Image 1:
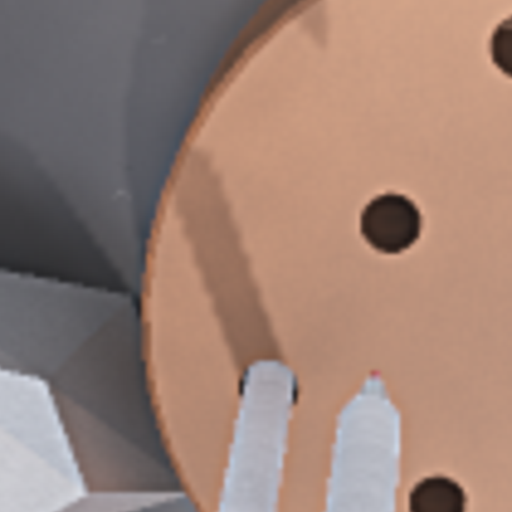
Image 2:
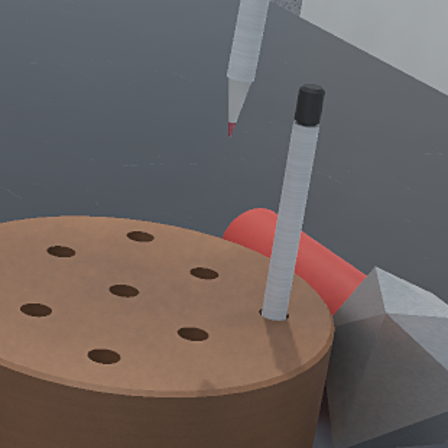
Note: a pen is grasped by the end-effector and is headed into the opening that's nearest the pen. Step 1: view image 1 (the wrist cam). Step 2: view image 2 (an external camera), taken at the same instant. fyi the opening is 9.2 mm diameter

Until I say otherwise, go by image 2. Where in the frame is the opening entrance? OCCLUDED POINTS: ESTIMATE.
[193, 334]
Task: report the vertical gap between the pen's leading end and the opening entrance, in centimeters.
5.9
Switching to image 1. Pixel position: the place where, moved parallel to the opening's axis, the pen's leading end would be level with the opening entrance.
[381, 244]
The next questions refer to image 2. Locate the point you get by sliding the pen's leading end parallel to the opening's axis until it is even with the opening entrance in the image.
[200, 330]
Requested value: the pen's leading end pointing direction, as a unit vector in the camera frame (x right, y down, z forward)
[-0.17, 0.92, 0.36]
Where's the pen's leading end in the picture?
[229, 136]
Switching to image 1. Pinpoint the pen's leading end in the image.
[375, 372]
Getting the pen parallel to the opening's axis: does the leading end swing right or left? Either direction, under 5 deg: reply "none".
none
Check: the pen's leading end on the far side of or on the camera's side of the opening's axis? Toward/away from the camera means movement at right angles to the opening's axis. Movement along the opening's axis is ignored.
Far side
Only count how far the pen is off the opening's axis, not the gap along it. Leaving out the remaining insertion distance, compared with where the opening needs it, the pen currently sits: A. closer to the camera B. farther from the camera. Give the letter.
B
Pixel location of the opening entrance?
[391, 223]
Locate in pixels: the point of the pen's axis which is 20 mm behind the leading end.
[368, 437]
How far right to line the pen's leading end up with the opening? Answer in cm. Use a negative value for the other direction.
0.1
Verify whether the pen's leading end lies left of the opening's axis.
Yes
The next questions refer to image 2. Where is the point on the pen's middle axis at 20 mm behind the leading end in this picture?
[243, 63]
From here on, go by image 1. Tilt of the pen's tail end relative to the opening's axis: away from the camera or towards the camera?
Away
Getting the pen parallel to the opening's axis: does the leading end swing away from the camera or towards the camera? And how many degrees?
3 deg away
